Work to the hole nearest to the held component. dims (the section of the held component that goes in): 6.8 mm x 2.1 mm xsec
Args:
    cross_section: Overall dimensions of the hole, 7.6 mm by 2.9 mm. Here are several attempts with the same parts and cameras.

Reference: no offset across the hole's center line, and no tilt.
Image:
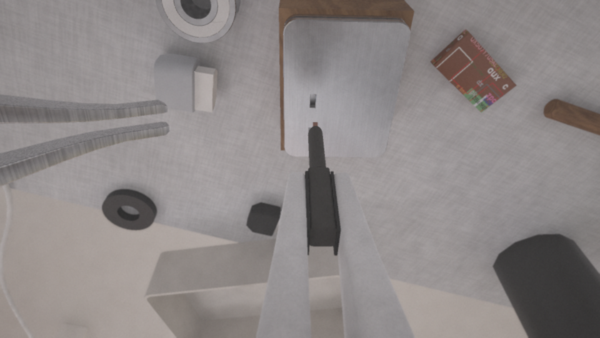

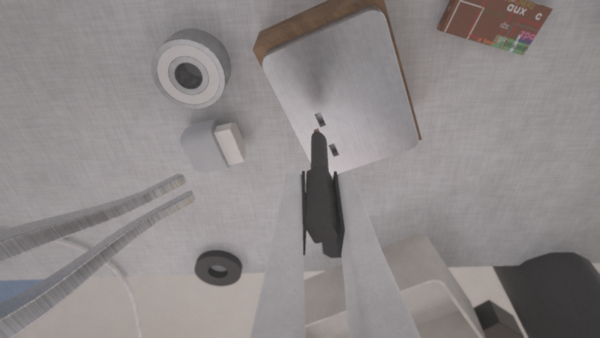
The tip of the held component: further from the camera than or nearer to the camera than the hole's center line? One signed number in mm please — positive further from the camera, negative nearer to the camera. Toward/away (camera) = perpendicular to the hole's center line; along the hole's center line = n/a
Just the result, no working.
-1.2
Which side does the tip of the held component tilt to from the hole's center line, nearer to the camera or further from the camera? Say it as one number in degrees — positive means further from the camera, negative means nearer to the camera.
+2.9
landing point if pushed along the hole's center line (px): [317, 118]

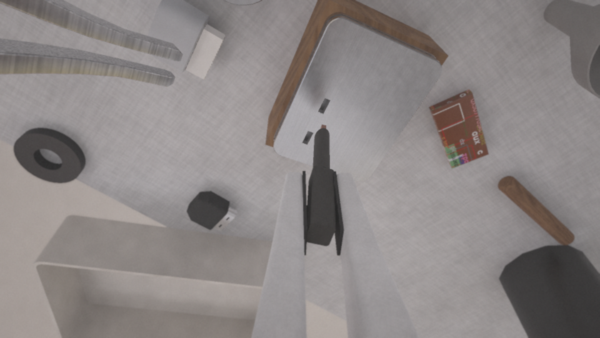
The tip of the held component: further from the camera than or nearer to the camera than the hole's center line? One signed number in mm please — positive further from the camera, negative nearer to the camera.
+4.3
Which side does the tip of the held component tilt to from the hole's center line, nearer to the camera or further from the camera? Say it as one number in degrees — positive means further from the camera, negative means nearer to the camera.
+1.6
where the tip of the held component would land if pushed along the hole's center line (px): [320, 115]

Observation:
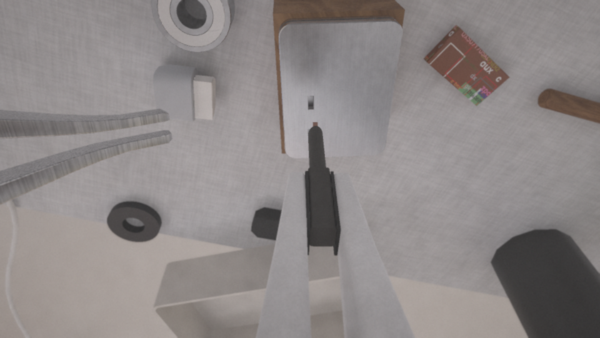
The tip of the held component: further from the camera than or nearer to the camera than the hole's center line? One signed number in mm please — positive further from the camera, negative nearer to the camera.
-1.6
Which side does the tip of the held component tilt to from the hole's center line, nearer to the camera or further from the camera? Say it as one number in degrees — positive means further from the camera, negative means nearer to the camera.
-0.9
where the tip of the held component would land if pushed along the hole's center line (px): [310, 100]

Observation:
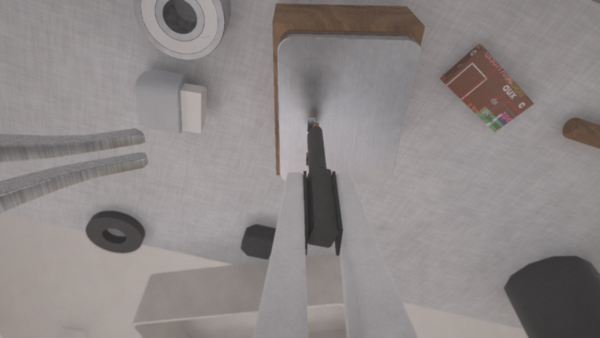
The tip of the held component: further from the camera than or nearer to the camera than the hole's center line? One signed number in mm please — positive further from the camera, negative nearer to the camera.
+0.3
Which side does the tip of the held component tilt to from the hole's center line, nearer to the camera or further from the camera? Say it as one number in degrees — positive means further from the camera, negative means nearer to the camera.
0.0
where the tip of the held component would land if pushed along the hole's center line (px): [314, 125]
